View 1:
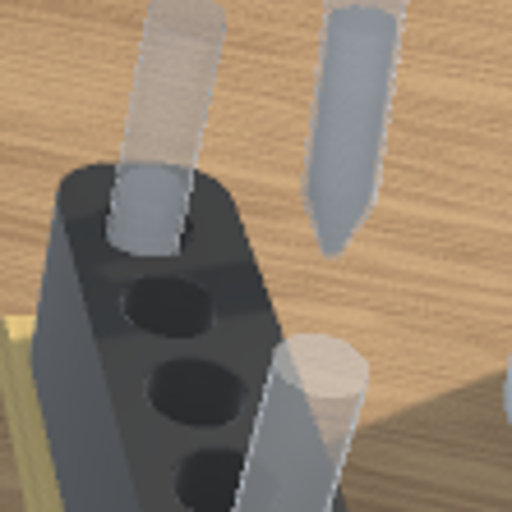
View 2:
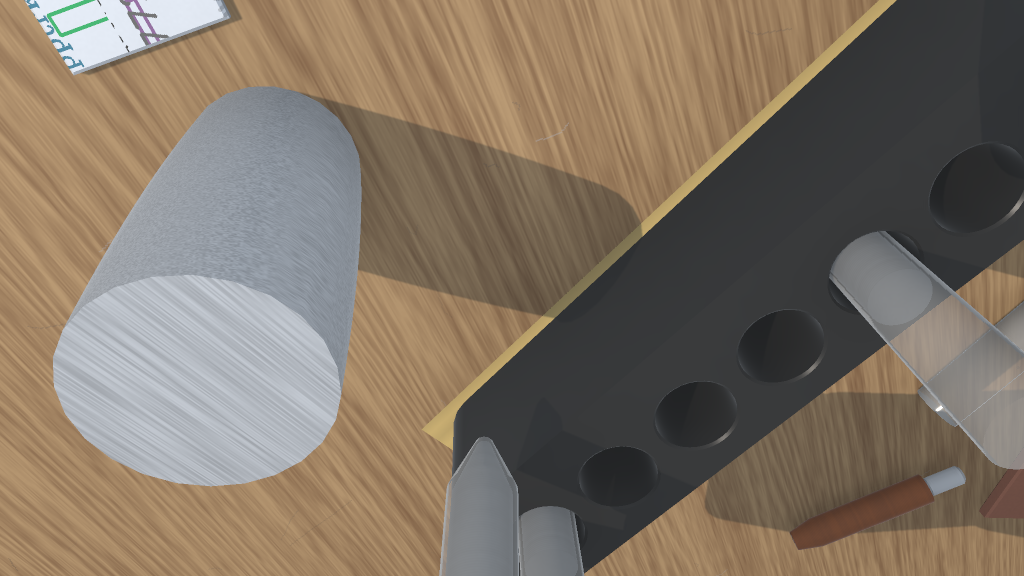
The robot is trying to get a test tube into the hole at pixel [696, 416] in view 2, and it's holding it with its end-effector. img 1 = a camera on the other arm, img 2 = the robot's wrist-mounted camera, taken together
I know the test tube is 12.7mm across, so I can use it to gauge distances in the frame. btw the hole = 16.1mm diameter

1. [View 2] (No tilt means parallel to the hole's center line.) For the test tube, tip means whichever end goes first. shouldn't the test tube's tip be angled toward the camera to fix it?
no
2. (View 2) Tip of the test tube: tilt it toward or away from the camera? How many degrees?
Away, 7.2°
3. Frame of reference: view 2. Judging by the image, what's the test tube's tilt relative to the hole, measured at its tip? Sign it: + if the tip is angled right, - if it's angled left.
4.3°
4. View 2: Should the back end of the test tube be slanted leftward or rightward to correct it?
It should be slanted rightward.
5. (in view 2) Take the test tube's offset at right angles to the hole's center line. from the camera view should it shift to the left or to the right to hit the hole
to the right
